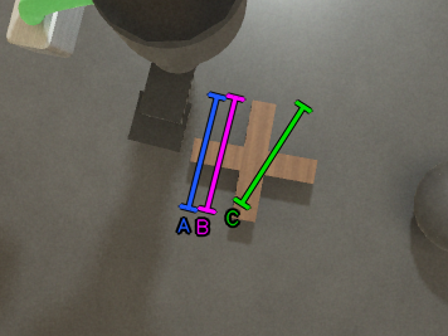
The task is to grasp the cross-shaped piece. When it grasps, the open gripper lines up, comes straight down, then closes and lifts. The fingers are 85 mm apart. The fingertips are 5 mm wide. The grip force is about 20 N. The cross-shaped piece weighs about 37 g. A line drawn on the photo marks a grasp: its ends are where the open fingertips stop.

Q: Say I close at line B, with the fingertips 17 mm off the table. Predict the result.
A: It's held firmly, and lifts cleanly.
